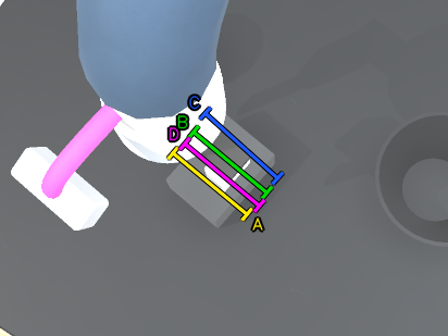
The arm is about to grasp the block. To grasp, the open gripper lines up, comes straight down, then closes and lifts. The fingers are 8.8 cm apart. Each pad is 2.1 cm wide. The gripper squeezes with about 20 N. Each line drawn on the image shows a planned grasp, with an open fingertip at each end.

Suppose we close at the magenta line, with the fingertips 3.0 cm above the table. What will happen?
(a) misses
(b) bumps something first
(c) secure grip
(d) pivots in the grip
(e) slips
c
